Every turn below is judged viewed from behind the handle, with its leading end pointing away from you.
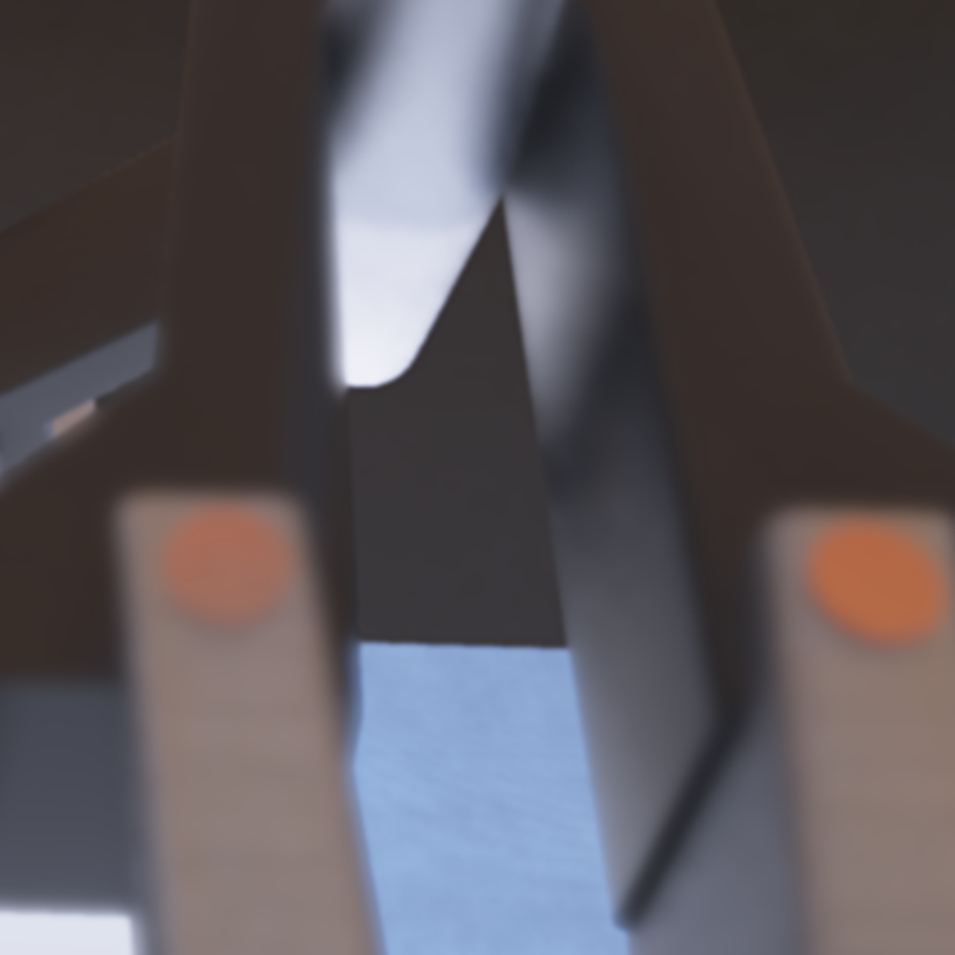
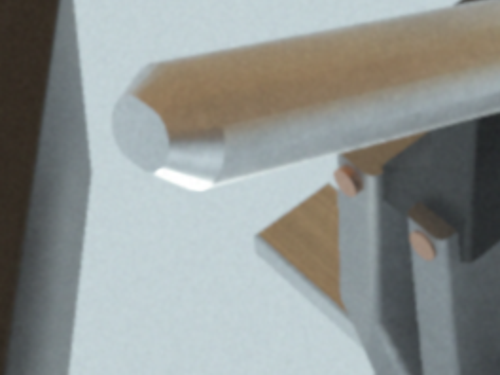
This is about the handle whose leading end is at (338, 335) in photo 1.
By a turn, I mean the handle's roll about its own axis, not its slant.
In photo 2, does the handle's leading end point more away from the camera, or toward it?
toward
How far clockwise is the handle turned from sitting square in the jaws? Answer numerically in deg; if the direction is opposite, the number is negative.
+6
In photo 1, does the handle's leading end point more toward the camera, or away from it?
away
